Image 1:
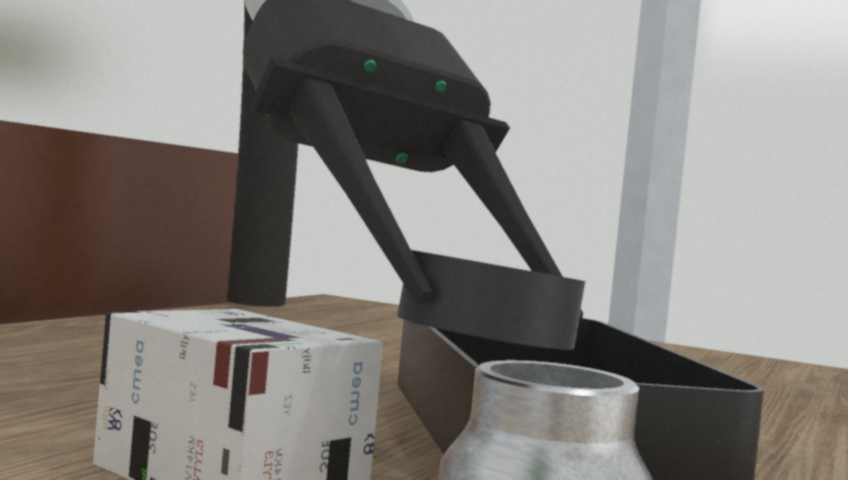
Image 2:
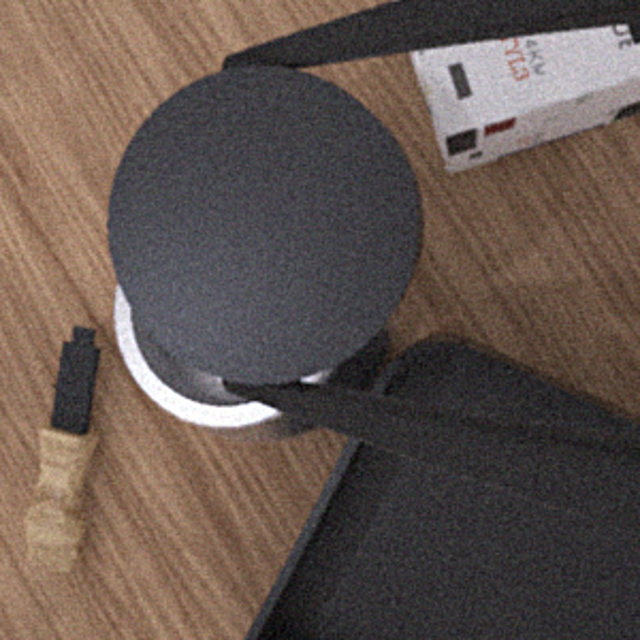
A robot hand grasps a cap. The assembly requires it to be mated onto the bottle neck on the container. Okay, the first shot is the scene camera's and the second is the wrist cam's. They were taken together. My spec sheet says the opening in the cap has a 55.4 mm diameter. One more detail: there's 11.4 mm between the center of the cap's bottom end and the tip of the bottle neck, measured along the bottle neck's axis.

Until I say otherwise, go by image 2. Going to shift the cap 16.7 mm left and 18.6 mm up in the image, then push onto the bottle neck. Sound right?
Not yet. That move goes the wrong way. Tilt the cap's rear end 6° up in the image, pivoting on its leading end. Move the cap 16.7 mm left and 18.6 mm down in the image. Then push it straight on.
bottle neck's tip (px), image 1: [556, 375]
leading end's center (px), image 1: [484, 332]
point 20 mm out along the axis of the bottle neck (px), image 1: [562, 314]
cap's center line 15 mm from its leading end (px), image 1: [492, 287]
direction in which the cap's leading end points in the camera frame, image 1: [-0.18, 0.98, -0.02]
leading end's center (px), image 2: [281, 223]
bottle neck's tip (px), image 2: [220, 311]
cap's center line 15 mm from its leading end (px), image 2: [265, 224]
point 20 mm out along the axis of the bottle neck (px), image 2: [193, 312]
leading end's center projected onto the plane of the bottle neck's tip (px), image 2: [292, 227]
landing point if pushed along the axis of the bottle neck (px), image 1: [481, 366]
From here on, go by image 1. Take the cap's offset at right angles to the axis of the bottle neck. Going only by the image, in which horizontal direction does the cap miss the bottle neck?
Leftward
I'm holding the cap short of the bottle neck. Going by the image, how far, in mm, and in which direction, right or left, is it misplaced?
25.0 mm, left
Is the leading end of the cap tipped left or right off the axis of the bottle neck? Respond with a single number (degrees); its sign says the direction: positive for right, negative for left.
-4
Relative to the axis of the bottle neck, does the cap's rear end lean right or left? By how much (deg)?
4° right
